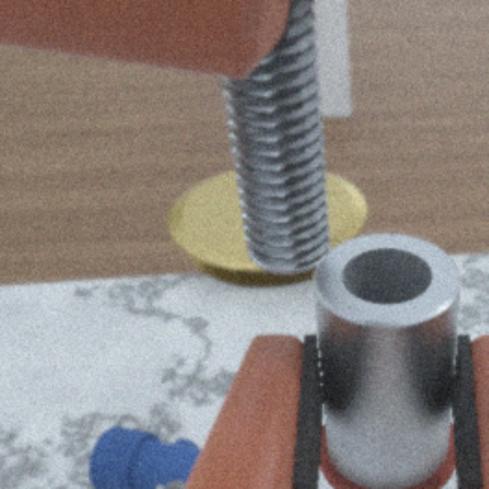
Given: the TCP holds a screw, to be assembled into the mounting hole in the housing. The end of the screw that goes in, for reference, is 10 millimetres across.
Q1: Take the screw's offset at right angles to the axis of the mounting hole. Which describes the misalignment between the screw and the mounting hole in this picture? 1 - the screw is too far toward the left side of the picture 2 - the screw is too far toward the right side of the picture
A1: 1
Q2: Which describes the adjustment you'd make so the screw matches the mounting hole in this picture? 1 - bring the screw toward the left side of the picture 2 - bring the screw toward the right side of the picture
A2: 2
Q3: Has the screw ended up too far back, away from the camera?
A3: Yes
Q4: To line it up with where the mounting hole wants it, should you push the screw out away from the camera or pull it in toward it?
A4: Pull in
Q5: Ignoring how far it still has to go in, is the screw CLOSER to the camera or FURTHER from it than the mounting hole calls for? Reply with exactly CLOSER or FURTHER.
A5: FURTHER
